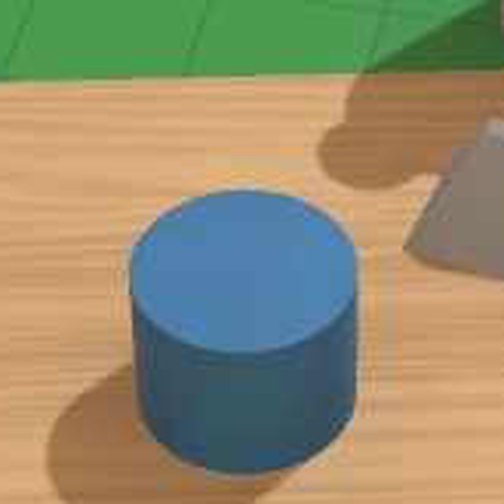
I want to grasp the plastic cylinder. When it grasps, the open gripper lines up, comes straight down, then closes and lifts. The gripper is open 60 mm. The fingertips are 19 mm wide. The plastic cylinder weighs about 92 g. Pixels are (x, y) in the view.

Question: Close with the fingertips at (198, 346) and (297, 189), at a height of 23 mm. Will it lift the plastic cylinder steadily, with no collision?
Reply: No.
